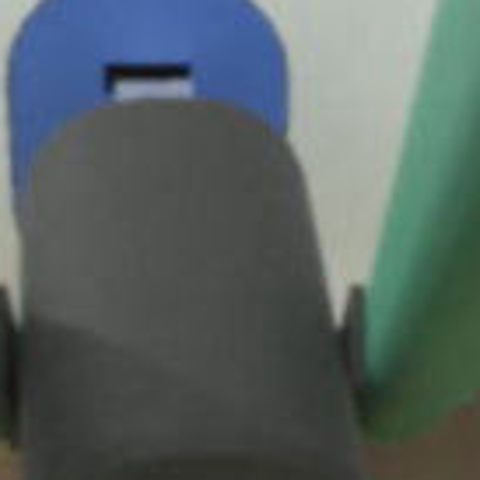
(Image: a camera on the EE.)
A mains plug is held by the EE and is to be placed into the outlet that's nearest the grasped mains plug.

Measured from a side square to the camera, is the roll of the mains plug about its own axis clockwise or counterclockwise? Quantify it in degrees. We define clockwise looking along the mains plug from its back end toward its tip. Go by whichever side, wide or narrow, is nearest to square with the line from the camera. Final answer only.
Clockwise, 4.9°

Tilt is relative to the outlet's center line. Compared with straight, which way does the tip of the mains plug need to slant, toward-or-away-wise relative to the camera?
Away from the camera

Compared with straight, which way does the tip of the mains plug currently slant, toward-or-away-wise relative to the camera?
Toward the camera
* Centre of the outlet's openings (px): (148, 149)
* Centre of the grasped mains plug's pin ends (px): (153, 157)
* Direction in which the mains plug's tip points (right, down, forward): [-0.06, -0.70, 0.71]
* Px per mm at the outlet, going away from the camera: 11.0

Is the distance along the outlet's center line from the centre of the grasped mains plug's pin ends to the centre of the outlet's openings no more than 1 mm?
Yes
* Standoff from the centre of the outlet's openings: 0.9 mm
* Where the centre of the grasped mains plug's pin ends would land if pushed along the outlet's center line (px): (153, 152)
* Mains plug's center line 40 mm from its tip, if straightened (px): (148, 395)
